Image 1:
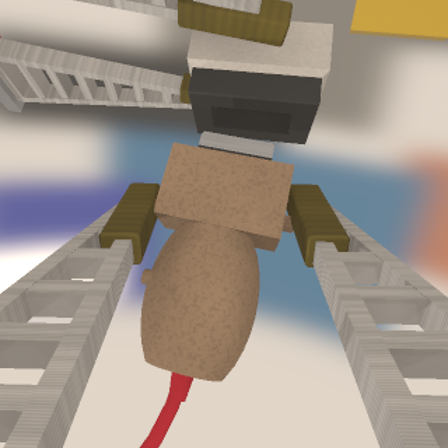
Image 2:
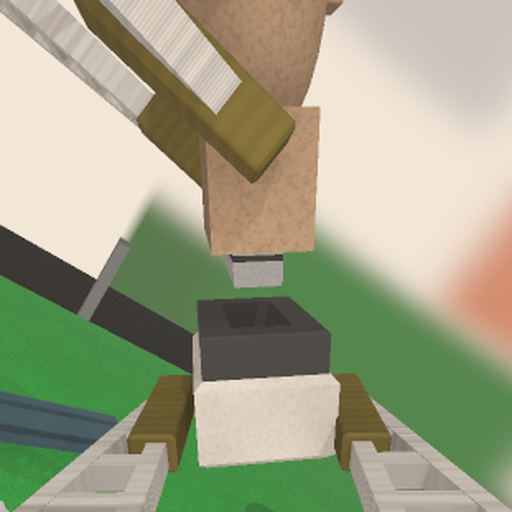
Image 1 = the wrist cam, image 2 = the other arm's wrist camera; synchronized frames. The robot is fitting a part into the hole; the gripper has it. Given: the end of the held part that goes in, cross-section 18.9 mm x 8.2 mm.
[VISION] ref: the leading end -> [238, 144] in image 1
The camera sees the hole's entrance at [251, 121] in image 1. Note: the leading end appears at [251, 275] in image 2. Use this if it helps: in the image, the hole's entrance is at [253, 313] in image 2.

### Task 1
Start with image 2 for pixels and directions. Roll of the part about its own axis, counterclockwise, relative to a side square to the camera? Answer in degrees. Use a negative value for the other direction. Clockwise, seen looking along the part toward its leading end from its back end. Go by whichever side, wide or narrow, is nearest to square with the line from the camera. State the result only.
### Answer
7
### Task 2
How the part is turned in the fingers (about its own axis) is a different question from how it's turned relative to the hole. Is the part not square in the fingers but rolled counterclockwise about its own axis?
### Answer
Yes
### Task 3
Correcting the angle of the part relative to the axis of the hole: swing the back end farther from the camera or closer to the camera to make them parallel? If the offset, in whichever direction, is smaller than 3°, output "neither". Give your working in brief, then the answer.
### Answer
If it were straight, the part would be seen about 82° from end-on
It's seen about 78° from end-on
Its back end leans 82 - 78 = 4° closer to the camera, so its leading end points farther from the camera
Answer: Farther
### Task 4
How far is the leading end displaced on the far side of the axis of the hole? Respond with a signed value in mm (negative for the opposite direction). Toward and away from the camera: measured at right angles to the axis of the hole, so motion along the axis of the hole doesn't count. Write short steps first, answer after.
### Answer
Image 2: leading end at [251, 275], hole at [253, 313]
Image 1: leading end at [238, 144], hole at [251, 121]
Let g be the gap along the axis, d the offset away from image 2's camera, and s the offset to the right in image 2
s ≈ -0.3 mm
In image 2 it looks 6.9 mm out along the axis: 0.98 g + 0.22 d = 6.9
In image 1 it looks -2.5 mm across the axis (right is positive): 1.0 d - 0.08 s = -2.5
Solving: g = 7.6 mm, d = -2.5 mm
Answer: -2.5
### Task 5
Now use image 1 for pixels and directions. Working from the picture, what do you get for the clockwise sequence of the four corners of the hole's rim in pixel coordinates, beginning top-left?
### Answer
[210, 106], [293, 114], [288, 134], [213, 126]
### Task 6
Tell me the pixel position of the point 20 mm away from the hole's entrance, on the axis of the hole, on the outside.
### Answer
[241, 189]
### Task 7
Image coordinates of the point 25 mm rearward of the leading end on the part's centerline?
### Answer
[216, 233]
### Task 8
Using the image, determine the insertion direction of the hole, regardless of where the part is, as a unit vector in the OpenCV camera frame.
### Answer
[0.15, -0.94, 0.29]
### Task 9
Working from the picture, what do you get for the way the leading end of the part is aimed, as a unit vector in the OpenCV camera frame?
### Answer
[0.23, -0.93, 0.29]
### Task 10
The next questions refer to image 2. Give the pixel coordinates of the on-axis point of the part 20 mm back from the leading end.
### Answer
[249, 151]
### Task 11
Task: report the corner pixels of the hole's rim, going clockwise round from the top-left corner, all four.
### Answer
[221, 303], [270, 301], [291, 324], [230, 328]
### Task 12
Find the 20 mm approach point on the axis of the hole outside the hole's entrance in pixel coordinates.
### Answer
[251, 202]
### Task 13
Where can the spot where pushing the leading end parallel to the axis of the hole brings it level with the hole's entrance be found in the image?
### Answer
[251, 316]
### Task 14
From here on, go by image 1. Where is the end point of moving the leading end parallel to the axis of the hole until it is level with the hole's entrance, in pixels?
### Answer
[242, 118]
